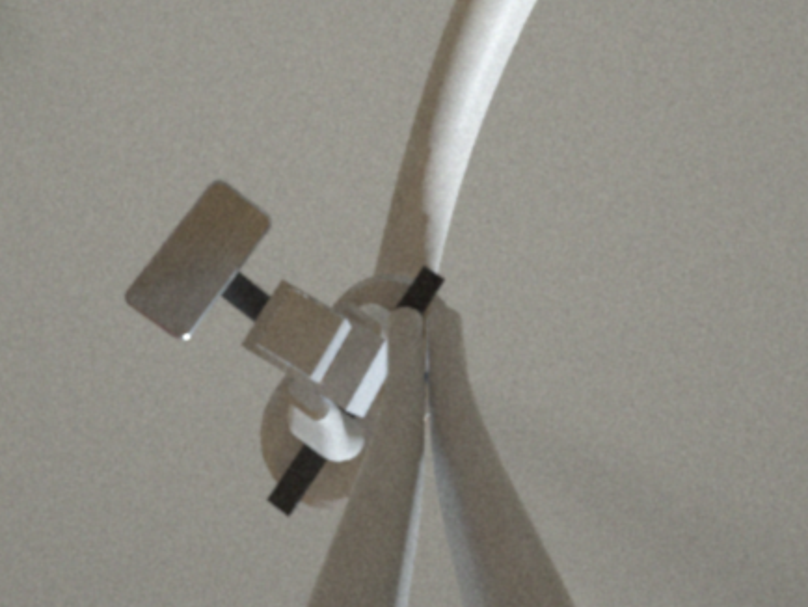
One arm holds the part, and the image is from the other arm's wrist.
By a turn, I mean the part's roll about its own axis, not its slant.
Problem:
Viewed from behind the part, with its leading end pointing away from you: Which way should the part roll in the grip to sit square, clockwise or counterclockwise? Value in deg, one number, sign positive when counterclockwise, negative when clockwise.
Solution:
4
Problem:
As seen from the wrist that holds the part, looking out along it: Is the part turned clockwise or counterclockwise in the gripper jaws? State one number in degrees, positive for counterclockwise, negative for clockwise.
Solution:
-4
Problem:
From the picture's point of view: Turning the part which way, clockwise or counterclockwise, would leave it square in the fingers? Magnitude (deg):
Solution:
4° clockwise
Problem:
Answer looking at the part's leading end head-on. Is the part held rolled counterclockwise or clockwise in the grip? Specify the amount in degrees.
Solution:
4° counterclockwise
